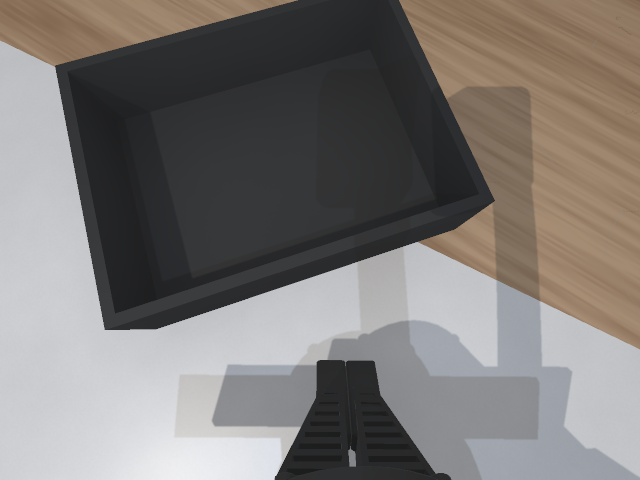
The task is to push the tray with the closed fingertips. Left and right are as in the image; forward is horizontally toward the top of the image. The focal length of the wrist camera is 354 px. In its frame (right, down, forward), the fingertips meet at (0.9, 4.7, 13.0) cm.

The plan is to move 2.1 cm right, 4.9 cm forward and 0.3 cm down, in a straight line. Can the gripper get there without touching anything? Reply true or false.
false
